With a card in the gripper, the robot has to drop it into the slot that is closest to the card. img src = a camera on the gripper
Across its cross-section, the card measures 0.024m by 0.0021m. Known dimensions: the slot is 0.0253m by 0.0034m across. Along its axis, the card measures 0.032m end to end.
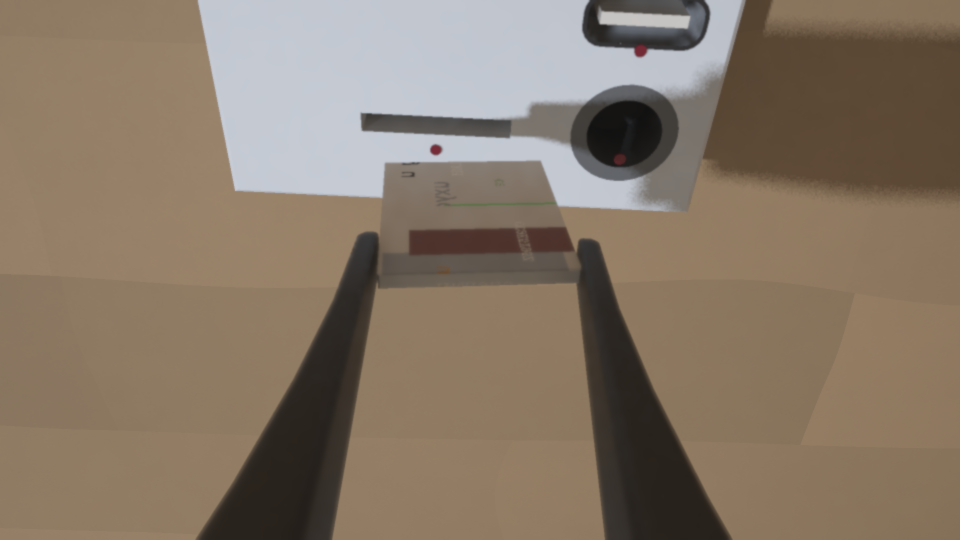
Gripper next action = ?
Swing the card's back end 5° to the left and 7° away from the viewer, pivoting on its leading end. Move the card 5 mm to the left. Then guide it straight in.

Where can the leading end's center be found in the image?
(463, 167)

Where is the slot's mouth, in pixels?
(436, 125)

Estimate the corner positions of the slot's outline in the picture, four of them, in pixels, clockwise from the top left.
(360, 112), (511, 120), (510, 138), (361, 131)

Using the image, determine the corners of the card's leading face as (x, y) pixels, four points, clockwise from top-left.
(384, 162), (540, 160), (539, 172), (385, 174)

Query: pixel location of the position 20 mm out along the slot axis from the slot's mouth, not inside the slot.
(427, 189)

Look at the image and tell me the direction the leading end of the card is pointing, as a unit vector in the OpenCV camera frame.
[-0.08, -0.53, 0.84]

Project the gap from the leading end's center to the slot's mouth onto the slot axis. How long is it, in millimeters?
13 mm

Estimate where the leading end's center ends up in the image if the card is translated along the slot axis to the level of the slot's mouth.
(466, 126)

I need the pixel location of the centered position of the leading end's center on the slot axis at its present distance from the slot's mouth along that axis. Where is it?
(430, 166)
